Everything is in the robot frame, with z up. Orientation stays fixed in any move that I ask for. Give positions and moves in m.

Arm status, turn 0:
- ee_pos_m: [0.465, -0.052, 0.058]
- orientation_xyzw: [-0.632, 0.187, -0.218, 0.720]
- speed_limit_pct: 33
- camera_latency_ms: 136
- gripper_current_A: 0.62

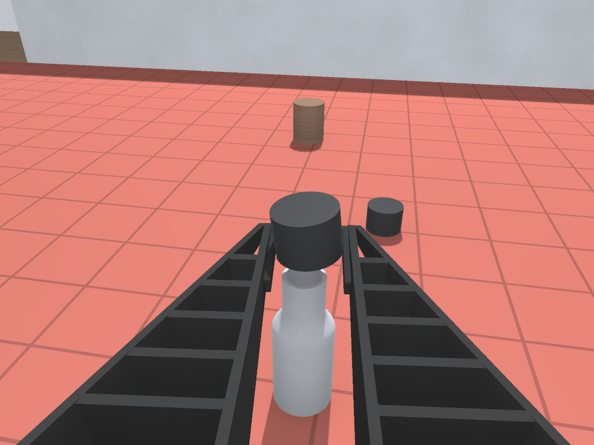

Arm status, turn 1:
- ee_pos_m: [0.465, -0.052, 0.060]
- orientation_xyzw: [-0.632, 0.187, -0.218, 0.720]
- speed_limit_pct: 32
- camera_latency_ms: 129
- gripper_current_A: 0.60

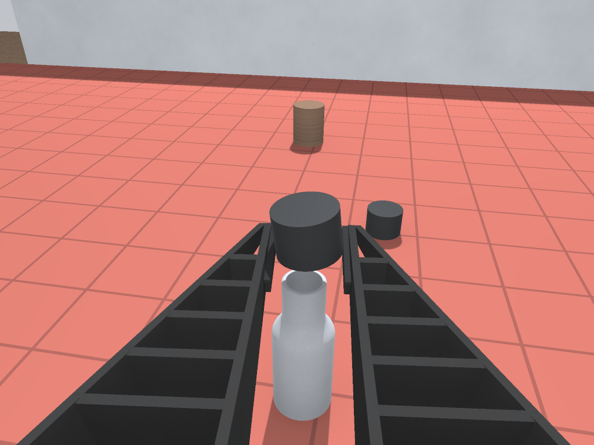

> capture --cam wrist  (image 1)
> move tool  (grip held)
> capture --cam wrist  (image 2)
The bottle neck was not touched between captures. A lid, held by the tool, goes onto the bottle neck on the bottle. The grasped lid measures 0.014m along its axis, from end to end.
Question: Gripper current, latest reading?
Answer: 0.60 A

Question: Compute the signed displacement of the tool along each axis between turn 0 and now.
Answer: [0.000, 0.000, 0.002]

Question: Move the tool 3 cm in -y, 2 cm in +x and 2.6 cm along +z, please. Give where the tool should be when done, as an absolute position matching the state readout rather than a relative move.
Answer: [0.485, -0.082, 0.086]
